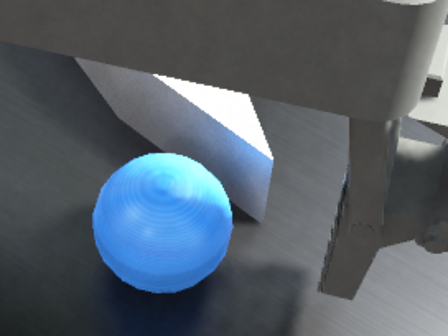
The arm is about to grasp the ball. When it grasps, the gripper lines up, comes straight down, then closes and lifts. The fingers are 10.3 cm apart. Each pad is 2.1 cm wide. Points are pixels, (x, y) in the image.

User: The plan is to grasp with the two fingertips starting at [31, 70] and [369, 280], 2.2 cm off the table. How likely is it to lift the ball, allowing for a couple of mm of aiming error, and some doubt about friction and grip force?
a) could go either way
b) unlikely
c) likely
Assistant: a
